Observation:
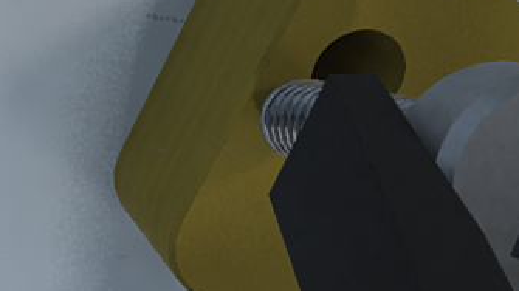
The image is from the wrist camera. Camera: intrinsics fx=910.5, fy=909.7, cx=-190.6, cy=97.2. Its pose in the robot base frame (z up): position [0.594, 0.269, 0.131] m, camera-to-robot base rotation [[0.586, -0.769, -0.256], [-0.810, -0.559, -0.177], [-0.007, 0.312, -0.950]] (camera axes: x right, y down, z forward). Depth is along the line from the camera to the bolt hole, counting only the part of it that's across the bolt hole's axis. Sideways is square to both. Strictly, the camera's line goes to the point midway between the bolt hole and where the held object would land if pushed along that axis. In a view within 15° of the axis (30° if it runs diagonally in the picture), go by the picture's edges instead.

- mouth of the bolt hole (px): (358, 74)
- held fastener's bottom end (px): (298, 118)
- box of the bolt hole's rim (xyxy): [311, 29, 405, 118]
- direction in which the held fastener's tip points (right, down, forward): [-0.01, -0.12, 0.99]
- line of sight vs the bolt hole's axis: 34°
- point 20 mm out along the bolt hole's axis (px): (470, 131)
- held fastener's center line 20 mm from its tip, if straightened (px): (398, 184)
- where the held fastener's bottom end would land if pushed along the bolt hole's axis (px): (288, 112)

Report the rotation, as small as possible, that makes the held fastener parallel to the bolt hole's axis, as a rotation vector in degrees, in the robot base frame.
[6, -10, 0]

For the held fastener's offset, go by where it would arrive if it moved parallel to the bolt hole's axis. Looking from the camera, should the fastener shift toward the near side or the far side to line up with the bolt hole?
Far side

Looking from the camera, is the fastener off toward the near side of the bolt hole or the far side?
Near side

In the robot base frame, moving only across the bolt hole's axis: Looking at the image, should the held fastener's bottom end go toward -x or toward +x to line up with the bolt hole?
+x

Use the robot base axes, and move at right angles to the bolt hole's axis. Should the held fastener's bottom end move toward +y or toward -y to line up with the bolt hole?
-y

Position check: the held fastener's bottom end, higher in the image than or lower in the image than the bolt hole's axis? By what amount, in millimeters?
8 mm lower

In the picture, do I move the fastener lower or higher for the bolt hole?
Move it higher in the picture.

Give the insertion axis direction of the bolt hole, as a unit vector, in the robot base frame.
[0.00, 0.00, -1.00]

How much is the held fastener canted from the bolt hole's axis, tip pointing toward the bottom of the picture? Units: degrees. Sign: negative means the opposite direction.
10

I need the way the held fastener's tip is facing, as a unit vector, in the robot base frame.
[-0.17, -0.10, -0.98]
